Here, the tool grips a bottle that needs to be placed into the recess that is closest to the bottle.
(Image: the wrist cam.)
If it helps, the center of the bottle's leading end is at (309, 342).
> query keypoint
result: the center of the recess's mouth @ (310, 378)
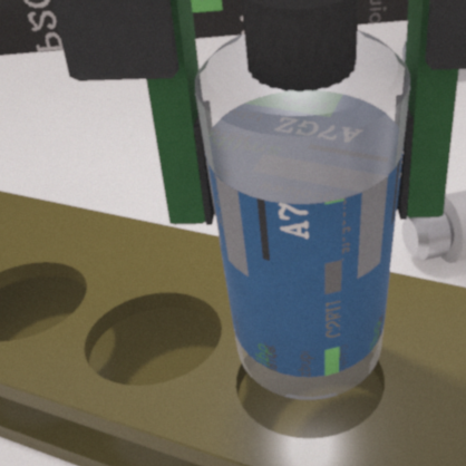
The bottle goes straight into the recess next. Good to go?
No. Tilt the bottle's top 9° further from the camera, pivoting on its lower end. Shift the bottle 1.0 mm nearer to the camera. Then slide it straight in.
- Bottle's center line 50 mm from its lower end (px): (304, 169)
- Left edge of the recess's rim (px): (236, 379)
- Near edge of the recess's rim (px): (311, 438)
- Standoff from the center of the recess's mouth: 10.8 mm
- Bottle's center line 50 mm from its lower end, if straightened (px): (303, 146)
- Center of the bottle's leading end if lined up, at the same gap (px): (309, 345)
